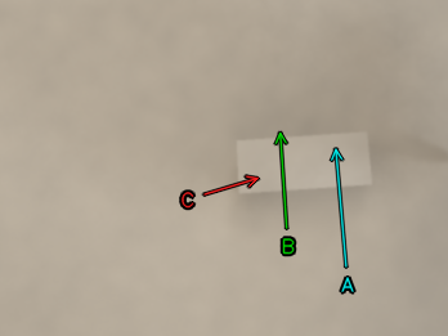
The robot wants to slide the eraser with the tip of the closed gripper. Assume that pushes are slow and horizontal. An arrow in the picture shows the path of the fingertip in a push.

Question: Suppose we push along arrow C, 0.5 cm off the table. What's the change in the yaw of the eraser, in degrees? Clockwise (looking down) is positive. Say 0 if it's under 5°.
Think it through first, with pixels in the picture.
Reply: The push goes from (204, 194) to (257, 178).
In the picture, it goes mostly right.
The center of mass is at (303, 163).
The push's line passes through the center of mass.
Pushing right, through the center of mass, slides it with almost no turn.
Answer: 0
